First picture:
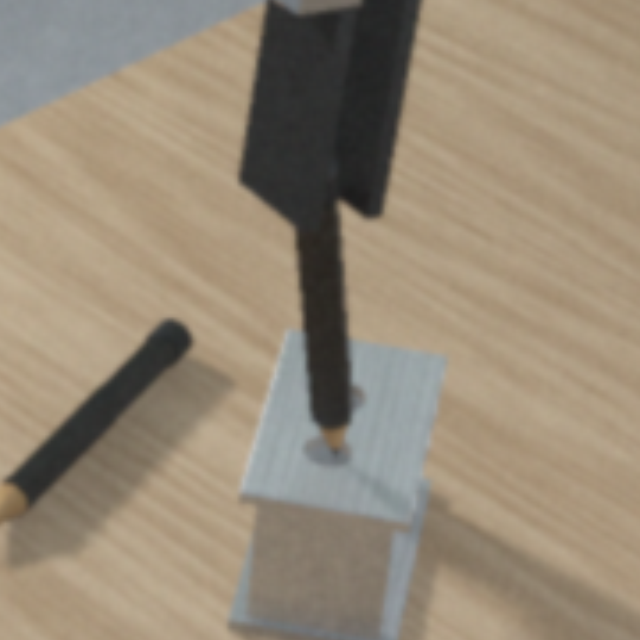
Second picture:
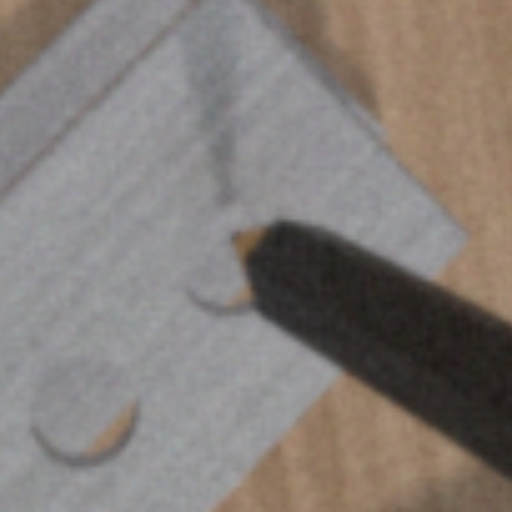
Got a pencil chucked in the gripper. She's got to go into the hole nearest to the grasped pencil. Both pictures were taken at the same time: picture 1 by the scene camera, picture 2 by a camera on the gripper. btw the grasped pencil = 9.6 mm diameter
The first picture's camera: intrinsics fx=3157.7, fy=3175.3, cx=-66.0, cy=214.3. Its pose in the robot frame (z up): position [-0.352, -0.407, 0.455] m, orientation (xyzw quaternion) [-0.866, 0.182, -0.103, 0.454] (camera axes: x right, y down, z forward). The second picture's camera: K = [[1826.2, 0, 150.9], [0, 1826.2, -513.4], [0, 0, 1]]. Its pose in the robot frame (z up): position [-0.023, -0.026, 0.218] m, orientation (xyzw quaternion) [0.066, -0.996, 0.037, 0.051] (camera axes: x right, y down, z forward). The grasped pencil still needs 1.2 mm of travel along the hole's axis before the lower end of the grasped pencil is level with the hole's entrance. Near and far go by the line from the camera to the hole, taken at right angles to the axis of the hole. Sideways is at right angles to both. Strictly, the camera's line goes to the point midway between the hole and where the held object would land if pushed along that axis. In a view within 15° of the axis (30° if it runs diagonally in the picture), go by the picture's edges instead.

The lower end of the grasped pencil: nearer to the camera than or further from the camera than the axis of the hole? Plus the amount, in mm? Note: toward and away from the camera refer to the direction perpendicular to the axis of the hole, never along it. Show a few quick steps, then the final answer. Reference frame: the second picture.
The second picture: leading end at [234, 237], hole at [231, 261]
The first picture: leading end at [335, 453], hole at [328, 451]
Let g be the gap along the axis, d the offset away from the second picture's camera, and s the offset to the right in the second picture
s ≈ 1.2 mm
In the second picture it looks -1.8 mm out along the axis: 0.36 g + 0.93 d - 0.01 s = -1.8
In the first picture it looks -0.3 mm out along the axis: 0.79 g + 0.26 d - 0.56 s = -0.3
Solving: g = 1.3 mm, d = -2.4 mm
Answer: 2.4 mm nearer
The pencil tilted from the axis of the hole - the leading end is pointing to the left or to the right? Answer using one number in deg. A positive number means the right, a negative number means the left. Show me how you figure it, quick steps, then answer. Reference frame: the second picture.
Leading end at [234, 237]
30 mm back along its center line: [376, 319]
If it were straight, that would be at [291, 365]
The difference has a component of 96.9 px to the right
At about 12.47 px/mm, that's 96.9 / 12.47 = 7.8 mm
Its tail end leans asin(7.8 / 30) = 15° that way, so its leading end points to the left
Answer: -15
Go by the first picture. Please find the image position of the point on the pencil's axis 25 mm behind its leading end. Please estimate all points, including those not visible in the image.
[329, 376]
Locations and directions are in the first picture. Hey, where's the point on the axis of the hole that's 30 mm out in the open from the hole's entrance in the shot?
[340, 336]
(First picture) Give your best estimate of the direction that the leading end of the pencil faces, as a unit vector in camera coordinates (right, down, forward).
[0.14, 0.68, 0.72]
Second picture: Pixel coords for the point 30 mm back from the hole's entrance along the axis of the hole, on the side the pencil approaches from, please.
[287, 392]
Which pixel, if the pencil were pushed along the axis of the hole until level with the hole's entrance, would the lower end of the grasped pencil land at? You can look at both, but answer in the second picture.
[232, 233]
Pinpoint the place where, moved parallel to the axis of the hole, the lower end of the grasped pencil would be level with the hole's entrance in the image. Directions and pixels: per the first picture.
[335, 458]
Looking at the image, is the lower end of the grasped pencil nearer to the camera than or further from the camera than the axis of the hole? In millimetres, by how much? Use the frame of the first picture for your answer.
2.1 mm nearer
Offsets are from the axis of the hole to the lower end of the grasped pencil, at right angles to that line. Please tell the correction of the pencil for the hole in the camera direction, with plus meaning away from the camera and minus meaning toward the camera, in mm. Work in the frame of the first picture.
+2.1 mm
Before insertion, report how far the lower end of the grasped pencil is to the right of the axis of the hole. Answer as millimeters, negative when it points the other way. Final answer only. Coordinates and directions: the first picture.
1.6
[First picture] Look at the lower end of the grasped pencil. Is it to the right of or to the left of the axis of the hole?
right
